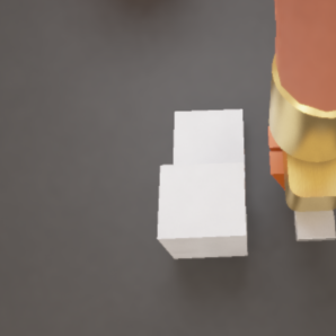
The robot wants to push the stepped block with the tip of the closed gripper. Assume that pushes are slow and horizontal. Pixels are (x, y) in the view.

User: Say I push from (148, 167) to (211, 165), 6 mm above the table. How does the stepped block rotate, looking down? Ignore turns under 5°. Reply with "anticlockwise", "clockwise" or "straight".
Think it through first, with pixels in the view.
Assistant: In the view, it goes mostly right.
The center of mass is at (207, 195). Projected to the push's height, it's at (210, 203).
The push's line passes above the center of mass.
Pushing right, above the center of mass, turns it clockwise.
Answer: clockwise
